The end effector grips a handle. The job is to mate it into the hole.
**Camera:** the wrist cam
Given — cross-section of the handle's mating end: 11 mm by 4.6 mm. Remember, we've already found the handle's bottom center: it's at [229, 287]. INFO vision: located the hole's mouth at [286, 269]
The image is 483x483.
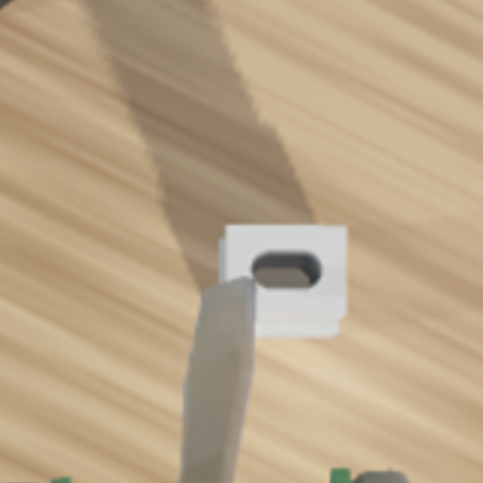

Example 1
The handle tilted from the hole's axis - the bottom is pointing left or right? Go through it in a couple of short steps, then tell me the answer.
Bottom at [229, 287]
50 mm back along its center line: [219, 376]
If it were straight, that would be at [229, 256]
The difference has a component of 9.0 px left
At about 6.65 px/mm, that's 9.0 / 6.65 = 1.4 mm
Its back end leans asin(1.4 / 50) = 2° that way, so its bottom points right
So: right
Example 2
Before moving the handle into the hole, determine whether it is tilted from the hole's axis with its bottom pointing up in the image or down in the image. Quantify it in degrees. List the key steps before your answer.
Bottom at [229, 287]
50 mm back along its center line: [219, 376]
If it were straight, that would be at [229, 256]
The difference has a component of 118.4 px down in the image
At about 6.61 px/mm, that's 118.4 / 6.61 = 17.9 mm
Its back end leans asin(17.9 / 50) = 21° that way, so its bottom points up in the image
So: up, 21 degrees
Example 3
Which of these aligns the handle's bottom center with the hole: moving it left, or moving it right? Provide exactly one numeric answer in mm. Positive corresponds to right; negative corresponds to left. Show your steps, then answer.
Bottom at [229, 287], hole at [286, 269]
Gap along the axis ≈ 7.2 mm
Pushed straight in, it lands at [229, 290]
Its miss has a component of 56.9 px left
Scale that way ≈ 4.91 px/mm
Offset = 56.9 / 4.91 = 11.6 mm
So: 11.6
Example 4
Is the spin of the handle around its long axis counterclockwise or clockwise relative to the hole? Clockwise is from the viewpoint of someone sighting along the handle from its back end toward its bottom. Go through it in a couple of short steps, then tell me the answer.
Across its bottom, its midline runs from [214, 292] to [245, 282]
Matched to the hole, that would run from [213, 287] to [246, 287]
So it's rolled about 20° counterclockwise
So: counterclockwise
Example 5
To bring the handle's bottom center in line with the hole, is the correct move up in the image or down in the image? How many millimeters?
up, 4.5 mm
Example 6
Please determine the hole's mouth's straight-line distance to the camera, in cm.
21.9 cm
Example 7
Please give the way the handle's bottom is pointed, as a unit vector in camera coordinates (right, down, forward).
[-0.05, -0.26, 0.96]
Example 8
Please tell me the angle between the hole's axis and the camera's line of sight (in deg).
7 degrees
